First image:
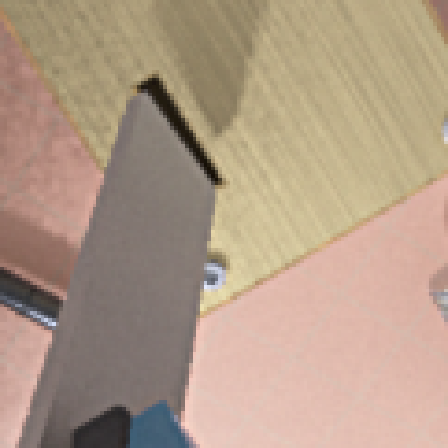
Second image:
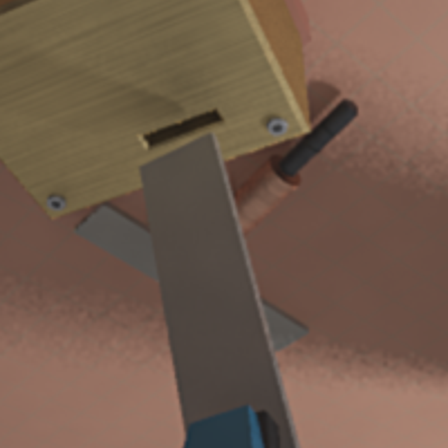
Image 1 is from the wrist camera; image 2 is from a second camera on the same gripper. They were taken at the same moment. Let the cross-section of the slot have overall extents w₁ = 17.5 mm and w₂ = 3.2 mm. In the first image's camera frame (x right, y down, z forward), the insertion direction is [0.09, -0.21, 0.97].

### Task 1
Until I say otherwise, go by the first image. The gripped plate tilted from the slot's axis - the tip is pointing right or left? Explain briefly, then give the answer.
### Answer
Tip at (173, 145)
50 mm back along its center line: (117, 389)
If it were straight, that would be at (168, 280)
The difference has a component of 48.9 px left
At about 10.97 px/mm, that's 48.9 / 10.97 = 4.5 mm
Its tail end leans asin(4.5 / 50) = 5° that way, so its tip points right
Answer: Right
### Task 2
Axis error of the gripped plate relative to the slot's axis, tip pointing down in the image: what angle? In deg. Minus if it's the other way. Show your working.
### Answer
Tip at (173, 145)
50 mm back along its center line: (117, 389)
If it were straight, that would be at (168, 280)
The difference has a component of 117.0 px down in the image
At about 10.04 px/mm, that's 117.0 / 10.04 = 11.7 mm
Its tail end leans asin(11.7 / 50) = 14° that way, so its tip points up in the image
Answer: -14
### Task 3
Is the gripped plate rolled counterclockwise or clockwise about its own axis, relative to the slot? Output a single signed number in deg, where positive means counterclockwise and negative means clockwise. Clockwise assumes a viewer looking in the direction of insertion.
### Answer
+1
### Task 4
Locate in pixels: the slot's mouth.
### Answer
(180, 135)
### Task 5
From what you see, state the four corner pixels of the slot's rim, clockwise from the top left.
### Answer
(135, 87), (156, 74), (224, 182), (203, 194)
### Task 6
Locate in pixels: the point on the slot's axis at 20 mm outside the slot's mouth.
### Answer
(180, 174)
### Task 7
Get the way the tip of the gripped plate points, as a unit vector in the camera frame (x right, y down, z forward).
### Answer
[0.17, -0.43, 0.89]
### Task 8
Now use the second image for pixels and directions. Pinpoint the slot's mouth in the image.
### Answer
(181, 129)
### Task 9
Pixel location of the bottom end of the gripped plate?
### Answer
(177, 152)
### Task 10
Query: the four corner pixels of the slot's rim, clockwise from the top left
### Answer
(141, 137), (215, 110), (222, 122), (148, 148)
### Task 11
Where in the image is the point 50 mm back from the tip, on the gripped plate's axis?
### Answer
(225, 368)
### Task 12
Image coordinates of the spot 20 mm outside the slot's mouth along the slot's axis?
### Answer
(174, 193)
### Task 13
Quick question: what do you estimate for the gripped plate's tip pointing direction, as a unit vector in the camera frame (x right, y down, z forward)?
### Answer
[-0.23, -0.75, 0.62]
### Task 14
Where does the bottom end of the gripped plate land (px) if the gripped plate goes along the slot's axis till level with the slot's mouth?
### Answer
(180, 133)
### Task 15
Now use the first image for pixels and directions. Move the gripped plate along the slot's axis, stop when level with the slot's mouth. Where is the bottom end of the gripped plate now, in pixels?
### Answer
(173, 133)
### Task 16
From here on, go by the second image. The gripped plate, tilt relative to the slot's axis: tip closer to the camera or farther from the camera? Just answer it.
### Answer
Closer
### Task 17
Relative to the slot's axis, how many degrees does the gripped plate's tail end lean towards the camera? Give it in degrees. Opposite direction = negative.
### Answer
-5
